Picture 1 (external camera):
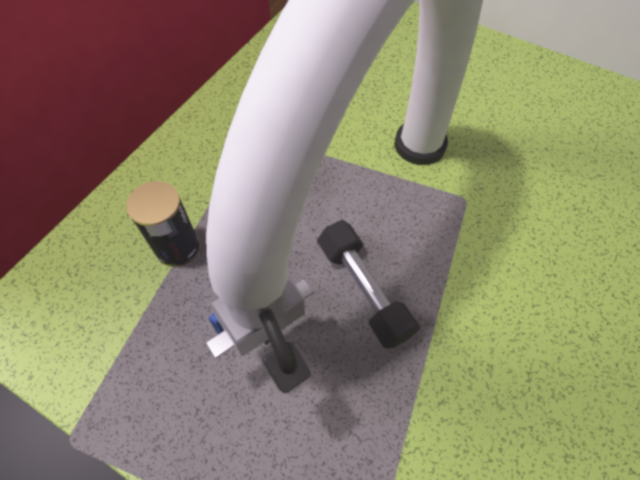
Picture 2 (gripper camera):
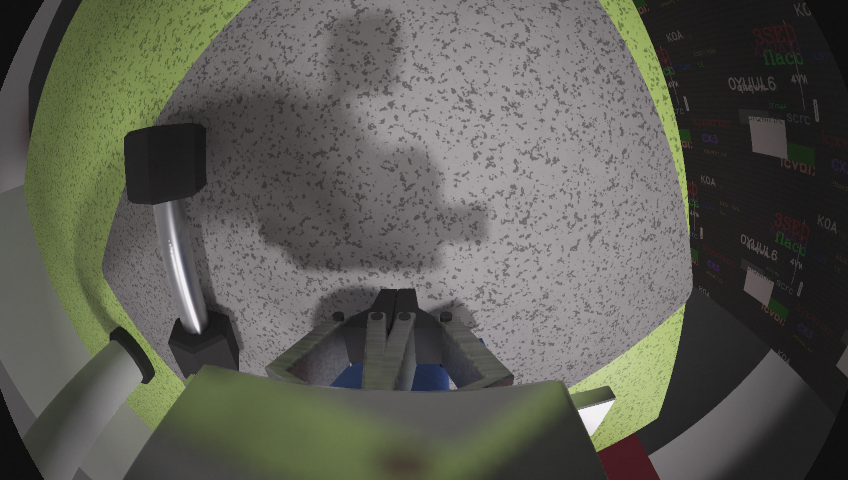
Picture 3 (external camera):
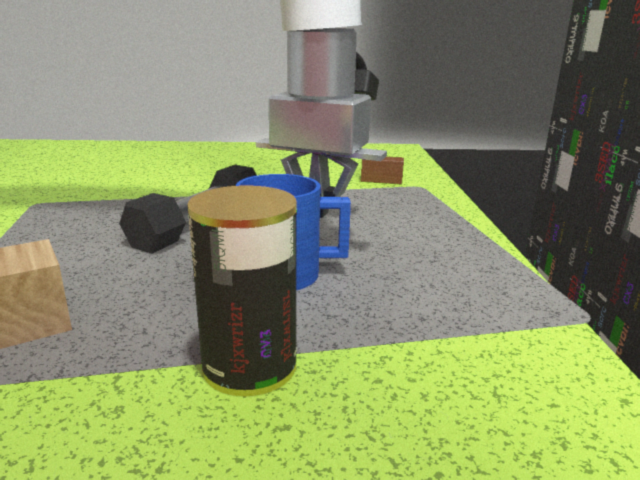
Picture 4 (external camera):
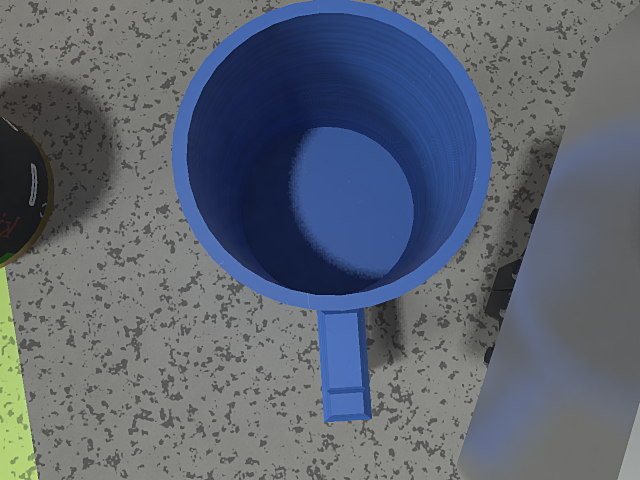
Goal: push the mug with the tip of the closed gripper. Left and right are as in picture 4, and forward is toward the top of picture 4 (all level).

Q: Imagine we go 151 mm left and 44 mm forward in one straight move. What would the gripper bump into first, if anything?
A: The mug
